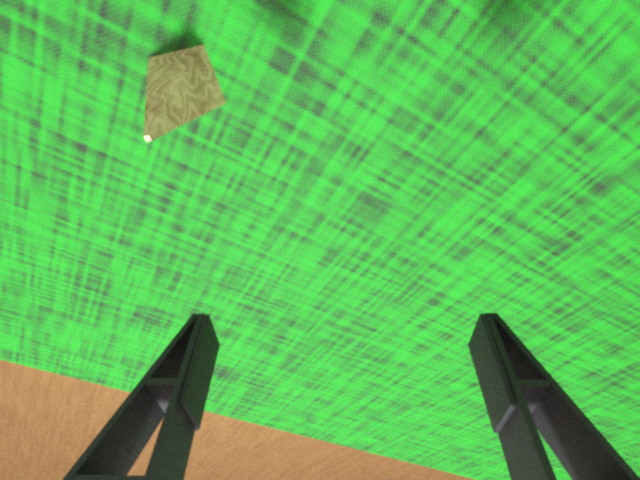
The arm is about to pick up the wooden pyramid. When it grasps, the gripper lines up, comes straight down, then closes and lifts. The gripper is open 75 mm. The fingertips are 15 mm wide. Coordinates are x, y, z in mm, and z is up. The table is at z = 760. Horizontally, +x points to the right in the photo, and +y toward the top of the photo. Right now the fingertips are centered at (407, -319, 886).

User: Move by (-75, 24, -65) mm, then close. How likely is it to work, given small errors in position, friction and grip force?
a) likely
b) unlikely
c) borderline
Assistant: b

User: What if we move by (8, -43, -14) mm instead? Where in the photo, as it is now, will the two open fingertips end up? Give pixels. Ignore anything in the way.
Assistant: (261, 365) and (455, 365)

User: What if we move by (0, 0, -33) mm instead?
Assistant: (235, 252) and (448, 250)
